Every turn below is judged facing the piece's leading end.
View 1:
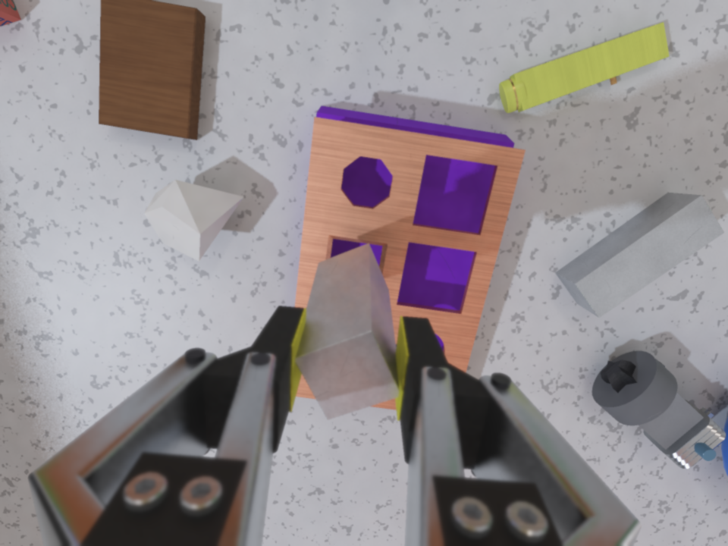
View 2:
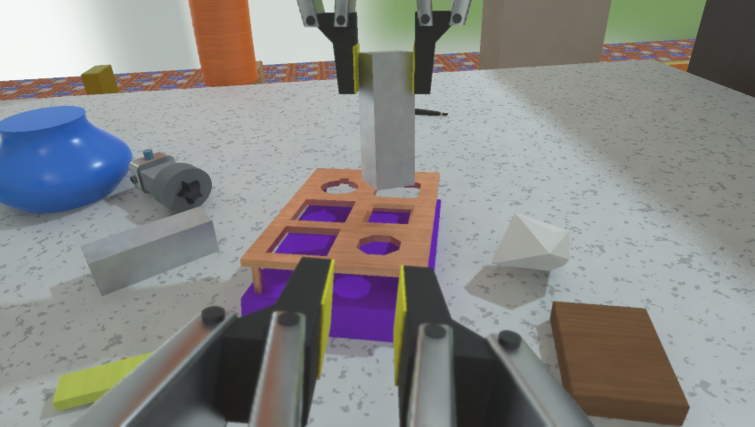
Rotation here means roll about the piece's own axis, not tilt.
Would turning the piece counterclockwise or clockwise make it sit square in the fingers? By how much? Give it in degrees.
Counterclockwise, 27 degrees
